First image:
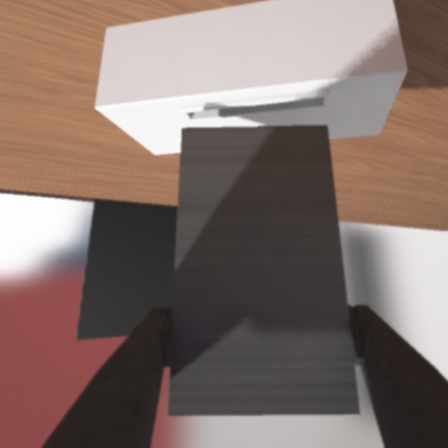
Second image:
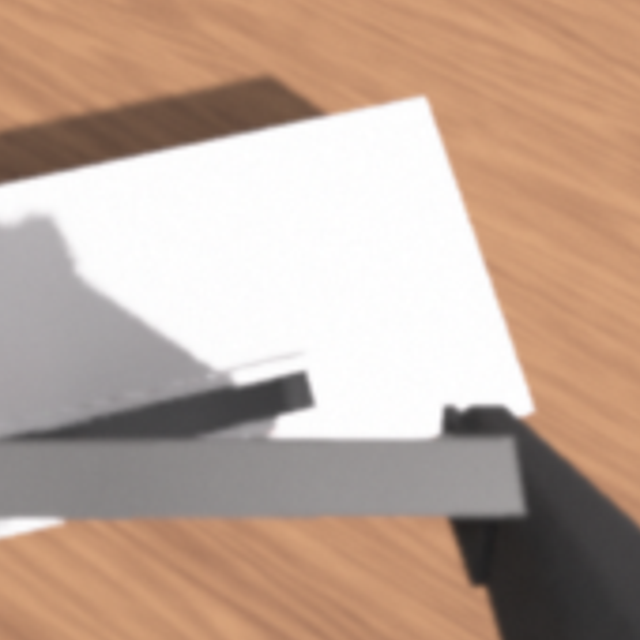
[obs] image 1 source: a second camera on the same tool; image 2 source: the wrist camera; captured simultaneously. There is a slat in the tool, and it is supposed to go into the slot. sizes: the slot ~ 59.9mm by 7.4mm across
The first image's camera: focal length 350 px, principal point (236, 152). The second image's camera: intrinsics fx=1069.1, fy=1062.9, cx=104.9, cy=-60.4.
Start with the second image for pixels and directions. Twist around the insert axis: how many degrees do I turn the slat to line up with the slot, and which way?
11°, counterclockwise
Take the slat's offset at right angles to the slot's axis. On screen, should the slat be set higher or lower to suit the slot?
higher
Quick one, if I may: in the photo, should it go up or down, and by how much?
Up, 5.6 mm
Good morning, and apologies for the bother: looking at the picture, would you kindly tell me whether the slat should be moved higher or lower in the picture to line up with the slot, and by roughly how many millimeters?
Higher, by 5.6 mm
